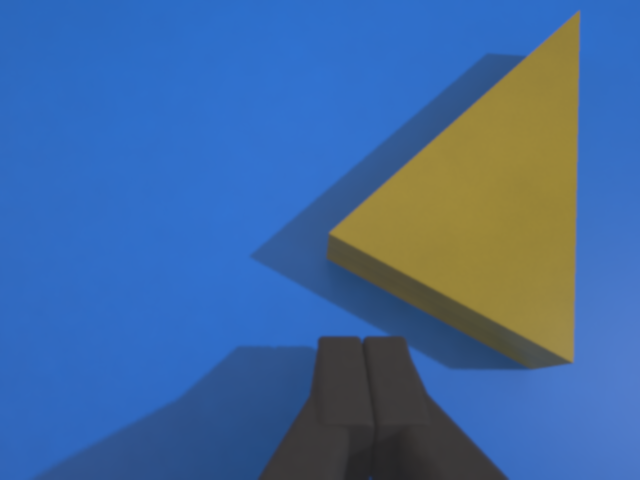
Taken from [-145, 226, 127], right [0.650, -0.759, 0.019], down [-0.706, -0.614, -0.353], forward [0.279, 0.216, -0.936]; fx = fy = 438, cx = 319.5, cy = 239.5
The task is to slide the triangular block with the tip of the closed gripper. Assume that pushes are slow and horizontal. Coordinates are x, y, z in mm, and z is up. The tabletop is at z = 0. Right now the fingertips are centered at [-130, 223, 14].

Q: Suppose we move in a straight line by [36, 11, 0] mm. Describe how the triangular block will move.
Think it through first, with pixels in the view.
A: The push goes from [360, 364] to [409, 237].
In the view, it goes mostly up.
The center of mass is at [484, 198]. Projected to the push's height, it's at [488, 193].
The push's line passes left of the center of mass.
Pushing up, left of the center of mass, turns it clockwise.
Answer: It slides, and turns clockwise by about 10° (seen from above).
